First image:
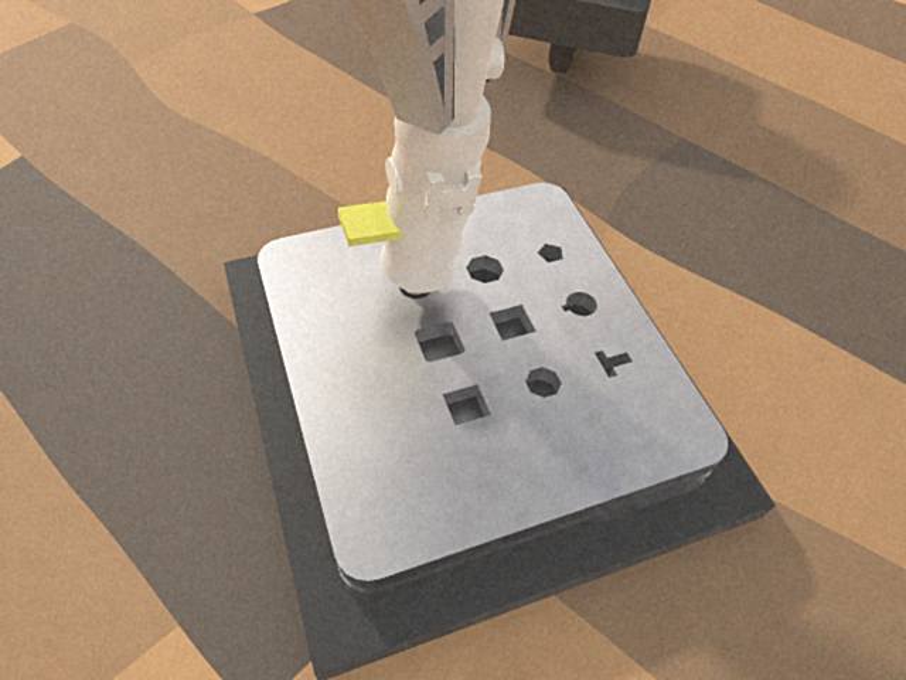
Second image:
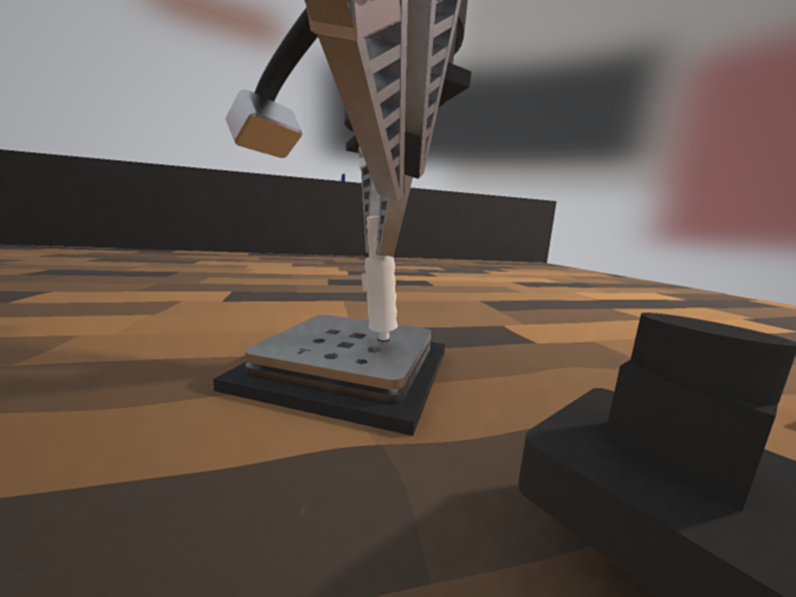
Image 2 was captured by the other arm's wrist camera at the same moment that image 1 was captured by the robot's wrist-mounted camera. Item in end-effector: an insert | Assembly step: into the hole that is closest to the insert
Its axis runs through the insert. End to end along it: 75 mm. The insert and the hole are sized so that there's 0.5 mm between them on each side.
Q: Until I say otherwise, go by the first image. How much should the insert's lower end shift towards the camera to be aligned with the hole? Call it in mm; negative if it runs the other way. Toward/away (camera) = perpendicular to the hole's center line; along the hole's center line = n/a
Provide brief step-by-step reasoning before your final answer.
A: The first image: bottom at [414, 283], hole at [415, 285]
The second image: bottom at [383, 338], hole at [383, 339]
Let g be the gap along the axis, d the offset away from the first image's camera, and s the offset to the right in the first image
s ≈ -0.2 mm
In the first image it looks 0.5 mm out along the axis: 0.65 g + 0.76 d = 0.5
In the second image it looks 0.9 mm out along the axis: 0.94 g - 0.2 d - 0.28 s = 0.9
Solving: g = 0.9 mm, d = -0.1 mm
Answer: -0.1
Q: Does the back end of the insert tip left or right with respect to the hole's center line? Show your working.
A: Bottom at [414, 283]
50 mm back along its center line: [445, 110]
If it were straight, that would be at [414, 102]
The difference has a component of 31.0 px right
At about 5.5 px/mm, that's 31.0 / 5.5 = 5.6 mm
Its back end leans asin(5.6 / 50) = 6° that way, so its bottom points left
Answer: Right
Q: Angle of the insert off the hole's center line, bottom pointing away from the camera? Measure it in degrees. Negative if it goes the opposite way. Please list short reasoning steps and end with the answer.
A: If it were straight, the insert would be seen about 41° from end-on
It's seen about 40° from end-on
Its back end leans 41 - 40 = 1° closer to the camera, so its bottom points farther from the camera
Answer: +1
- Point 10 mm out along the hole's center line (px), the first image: [415, 257]
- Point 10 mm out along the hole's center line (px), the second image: [384, 324]
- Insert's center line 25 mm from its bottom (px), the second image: [381, 300]
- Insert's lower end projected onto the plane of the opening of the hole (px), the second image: [383, 339]
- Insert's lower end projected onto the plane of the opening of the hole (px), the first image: [414, 286]
